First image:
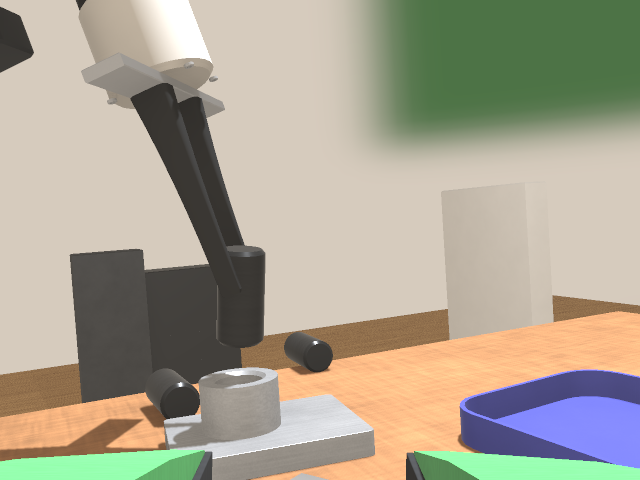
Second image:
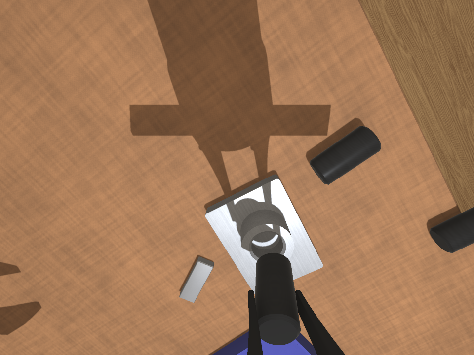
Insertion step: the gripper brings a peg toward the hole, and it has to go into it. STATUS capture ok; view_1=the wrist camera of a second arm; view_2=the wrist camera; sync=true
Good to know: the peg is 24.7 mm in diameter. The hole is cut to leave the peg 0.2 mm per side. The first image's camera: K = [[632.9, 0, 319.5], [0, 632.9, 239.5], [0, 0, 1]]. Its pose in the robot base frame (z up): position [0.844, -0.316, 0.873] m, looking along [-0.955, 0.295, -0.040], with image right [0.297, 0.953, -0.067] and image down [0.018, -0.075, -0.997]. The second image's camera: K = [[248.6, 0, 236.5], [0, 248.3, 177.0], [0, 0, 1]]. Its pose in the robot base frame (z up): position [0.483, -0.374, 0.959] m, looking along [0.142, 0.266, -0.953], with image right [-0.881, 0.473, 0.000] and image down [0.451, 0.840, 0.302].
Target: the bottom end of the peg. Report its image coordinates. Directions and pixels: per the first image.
x=240, y=341
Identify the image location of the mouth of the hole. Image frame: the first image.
x=238, y=377
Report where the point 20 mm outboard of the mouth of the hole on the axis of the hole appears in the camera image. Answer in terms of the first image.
x=235, y=339
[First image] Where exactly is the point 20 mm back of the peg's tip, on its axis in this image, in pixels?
x=240, y=304
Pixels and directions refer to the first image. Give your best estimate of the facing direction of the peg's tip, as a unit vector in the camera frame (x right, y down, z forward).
[-0.04, 0.99, 0.15]
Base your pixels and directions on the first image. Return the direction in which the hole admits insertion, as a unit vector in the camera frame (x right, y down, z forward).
[0.07, 1.00, 0.04]
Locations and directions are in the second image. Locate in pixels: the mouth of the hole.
x=267, y=247
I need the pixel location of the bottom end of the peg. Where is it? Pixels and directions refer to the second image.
x=273, y=264
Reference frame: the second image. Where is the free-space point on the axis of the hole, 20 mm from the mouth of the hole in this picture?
x=270, y=263
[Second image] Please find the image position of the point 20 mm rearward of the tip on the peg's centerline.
x=274, y=287
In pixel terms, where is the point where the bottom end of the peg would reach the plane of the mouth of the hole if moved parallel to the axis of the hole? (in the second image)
x=270, y=249
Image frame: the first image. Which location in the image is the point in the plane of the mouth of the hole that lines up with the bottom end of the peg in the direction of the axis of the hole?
x=242, y=376
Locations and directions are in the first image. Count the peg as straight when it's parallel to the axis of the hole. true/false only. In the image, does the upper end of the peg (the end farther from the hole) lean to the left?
false
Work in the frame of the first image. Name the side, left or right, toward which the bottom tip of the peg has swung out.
left
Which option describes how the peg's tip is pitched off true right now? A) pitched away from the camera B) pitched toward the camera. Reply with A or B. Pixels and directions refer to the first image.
A
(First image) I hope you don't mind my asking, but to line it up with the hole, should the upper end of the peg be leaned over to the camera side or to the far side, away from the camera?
Far side
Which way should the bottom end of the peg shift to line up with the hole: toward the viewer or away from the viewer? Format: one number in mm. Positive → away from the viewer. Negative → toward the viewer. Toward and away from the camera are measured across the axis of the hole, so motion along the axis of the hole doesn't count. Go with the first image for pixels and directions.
-1
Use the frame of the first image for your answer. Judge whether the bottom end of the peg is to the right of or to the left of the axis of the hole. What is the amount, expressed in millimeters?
2 mm right
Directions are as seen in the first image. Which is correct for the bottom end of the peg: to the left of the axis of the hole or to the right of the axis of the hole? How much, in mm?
2 mm right
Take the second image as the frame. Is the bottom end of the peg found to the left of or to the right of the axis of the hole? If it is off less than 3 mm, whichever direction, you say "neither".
neither
